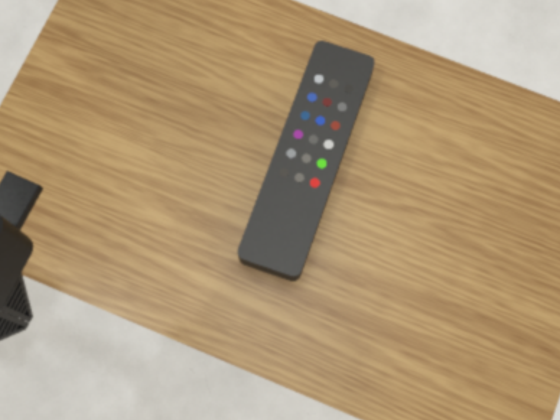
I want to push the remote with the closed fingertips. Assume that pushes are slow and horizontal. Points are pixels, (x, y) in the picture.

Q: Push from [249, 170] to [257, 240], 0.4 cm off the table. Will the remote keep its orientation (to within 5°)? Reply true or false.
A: false
